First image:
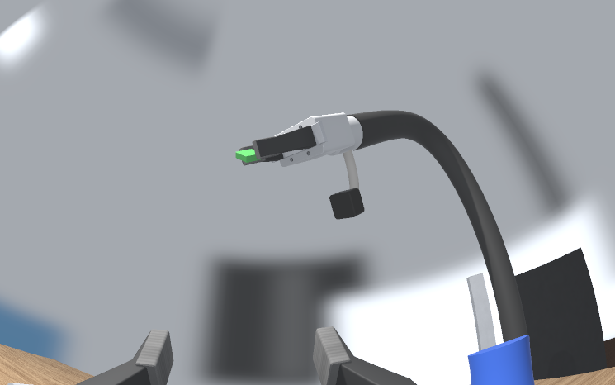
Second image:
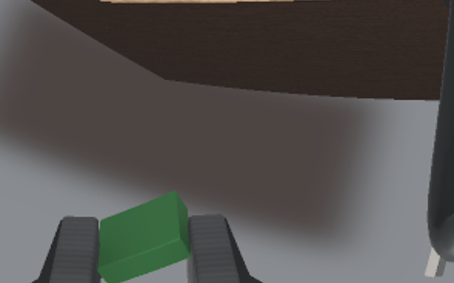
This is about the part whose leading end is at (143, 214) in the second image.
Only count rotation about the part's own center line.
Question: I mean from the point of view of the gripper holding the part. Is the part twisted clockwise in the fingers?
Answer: No
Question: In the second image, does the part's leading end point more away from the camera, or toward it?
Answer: Away
